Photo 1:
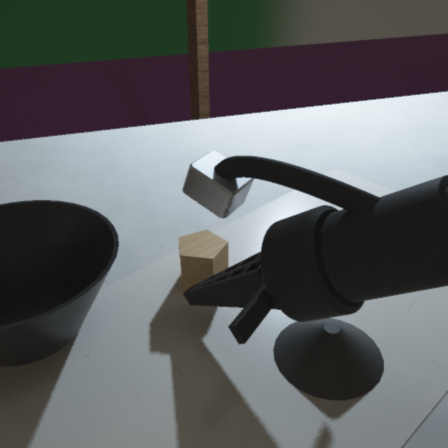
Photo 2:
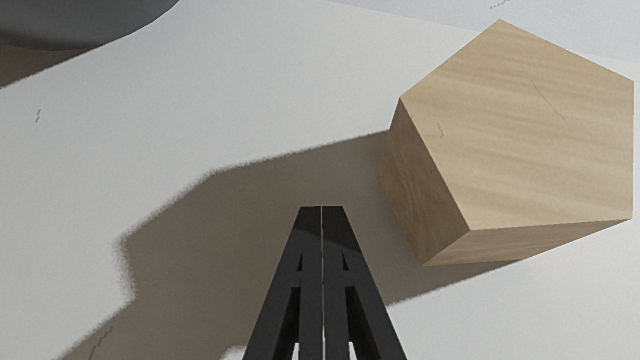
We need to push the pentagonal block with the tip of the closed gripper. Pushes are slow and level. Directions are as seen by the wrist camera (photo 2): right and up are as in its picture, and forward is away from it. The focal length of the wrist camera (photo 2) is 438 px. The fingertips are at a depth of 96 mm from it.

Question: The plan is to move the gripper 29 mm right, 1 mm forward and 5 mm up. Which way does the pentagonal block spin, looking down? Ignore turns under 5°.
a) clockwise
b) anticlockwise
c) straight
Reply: b

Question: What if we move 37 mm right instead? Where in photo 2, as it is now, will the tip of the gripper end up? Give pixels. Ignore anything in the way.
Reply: (489, 225)

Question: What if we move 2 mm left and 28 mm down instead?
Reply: (313, 353)
